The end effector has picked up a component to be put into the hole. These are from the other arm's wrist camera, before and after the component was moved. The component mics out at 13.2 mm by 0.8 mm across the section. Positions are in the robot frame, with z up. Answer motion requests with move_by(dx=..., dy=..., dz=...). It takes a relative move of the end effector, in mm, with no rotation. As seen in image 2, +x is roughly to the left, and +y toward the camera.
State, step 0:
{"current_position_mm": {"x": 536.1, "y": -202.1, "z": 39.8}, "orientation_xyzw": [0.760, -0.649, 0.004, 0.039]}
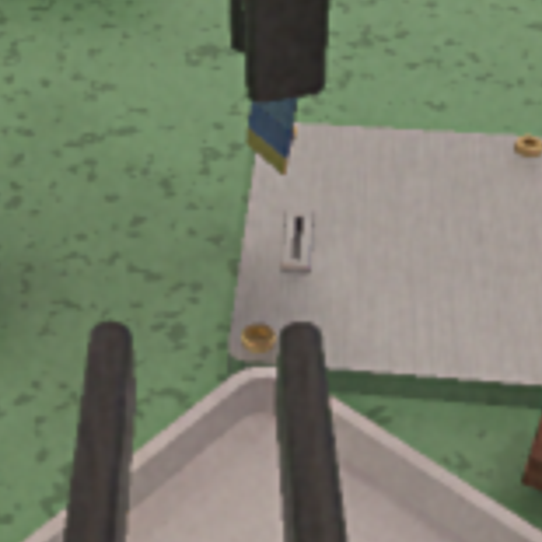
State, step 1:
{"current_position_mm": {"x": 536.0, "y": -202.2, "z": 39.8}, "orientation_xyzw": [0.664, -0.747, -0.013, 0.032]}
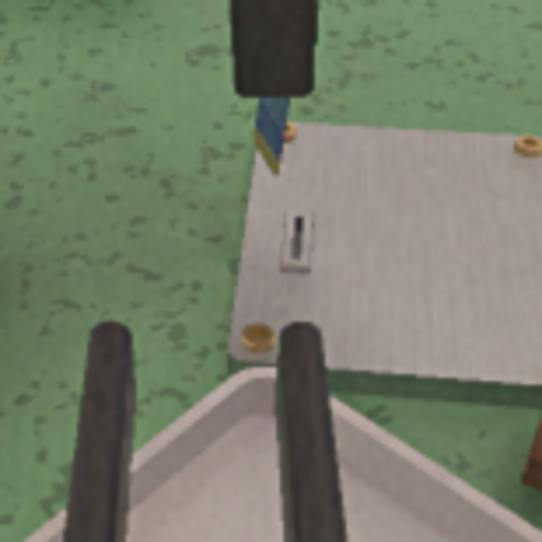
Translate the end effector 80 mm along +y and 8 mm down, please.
move_by(dx=0.0, dy=80.0, dz=-8.0)
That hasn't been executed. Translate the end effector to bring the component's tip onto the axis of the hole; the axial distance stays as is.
move_by(dx=-6.7, dy=10.7, dz=0.0)
